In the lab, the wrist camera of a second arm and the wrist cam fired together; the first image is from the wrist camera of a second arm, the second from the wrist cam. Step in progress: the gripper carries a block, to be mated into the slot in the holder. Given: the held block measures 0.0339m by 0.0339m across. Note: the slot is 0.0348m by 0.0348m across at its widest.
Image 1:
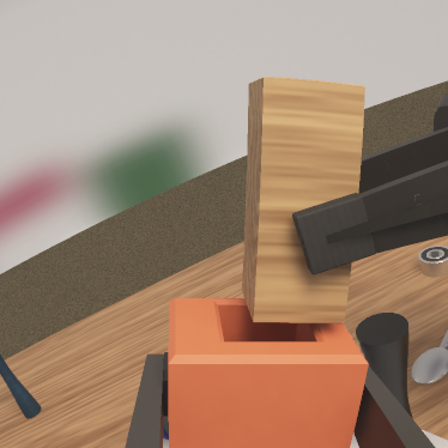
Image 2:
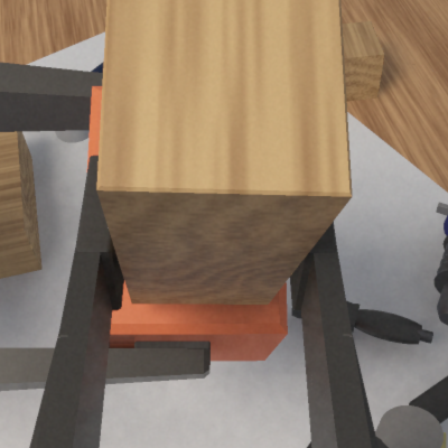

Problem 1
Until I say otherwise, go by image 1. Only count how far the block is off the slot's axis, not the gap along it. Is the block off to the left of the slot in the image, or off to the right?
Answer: It's off to the right.
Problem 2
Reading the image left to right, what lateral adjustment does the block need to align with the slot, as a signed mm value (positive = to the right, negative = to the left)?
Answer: -9 mm
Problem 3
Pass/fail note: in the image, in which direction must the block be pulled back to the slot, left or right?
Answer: Left
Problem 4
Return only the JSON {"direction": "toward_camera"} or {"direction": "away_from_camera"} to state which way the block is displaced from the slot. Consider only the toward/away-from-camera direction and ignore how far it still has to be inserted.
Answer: {"direction": "away_from_camera"}
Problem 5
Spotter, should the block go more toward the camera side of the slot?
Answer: Yes
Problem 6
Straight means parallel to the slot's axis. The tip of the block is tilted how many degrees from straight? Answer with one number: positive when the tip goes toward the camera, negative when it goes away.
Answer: +3°
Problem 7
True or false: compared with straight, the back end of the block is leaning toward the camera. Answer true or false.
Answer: false
